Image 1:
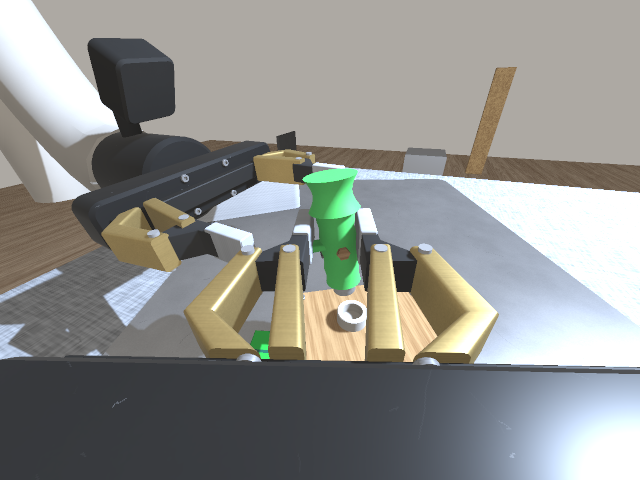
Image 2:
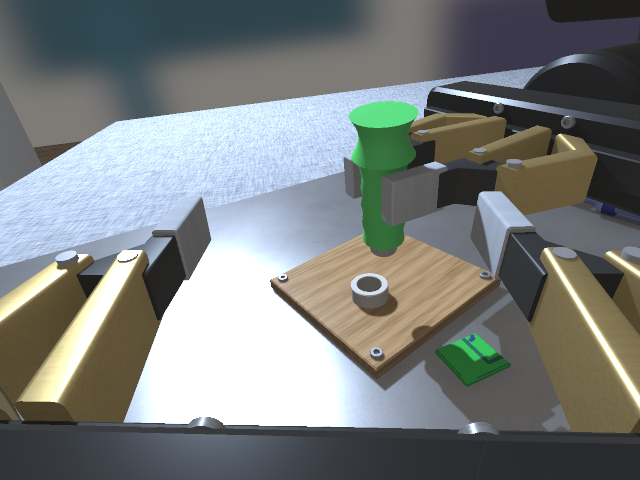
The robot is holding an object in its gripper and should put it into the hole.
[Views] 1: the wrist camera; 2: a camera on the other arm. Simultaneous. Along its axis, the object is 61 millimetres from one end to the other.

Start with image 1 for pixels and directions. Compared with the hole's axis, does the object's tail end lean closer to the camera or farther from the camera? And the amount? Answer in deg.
3.5 degrees farther

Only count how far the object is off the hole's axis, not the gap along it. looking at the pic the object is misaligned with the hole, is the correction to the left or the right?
to the right

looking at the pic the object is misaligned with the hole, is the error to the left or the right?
to the left

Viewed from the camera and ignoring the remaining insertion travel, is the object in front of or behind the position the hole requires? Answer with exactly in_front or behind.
in_front
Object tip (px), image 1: (344, 289)
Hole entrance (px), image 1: (352, 310)
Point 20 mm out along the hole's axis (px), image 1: (354, 285)
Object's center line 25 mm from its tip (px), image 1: (339, 249)
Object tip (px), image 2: (383, 248)
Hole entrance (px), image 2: (369, 283)
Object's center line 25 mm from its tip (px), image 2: (383, 202)
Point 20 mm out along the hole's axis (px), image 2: (368, 248)
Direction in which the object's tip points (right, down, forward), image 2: [0.12, 0.77, 0.63]
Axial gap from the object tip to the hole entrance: 21 mm
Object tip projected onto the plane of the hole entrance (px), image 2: (384, 286)
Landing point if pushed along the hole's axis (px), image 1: (343, 316)

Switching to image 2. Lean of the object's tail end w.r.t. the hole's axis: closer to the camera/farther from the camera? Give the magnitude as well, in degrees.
8.8 degrees closer

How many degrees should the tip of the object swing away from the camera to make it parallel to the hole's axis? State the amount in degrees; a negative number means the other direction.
-8.8
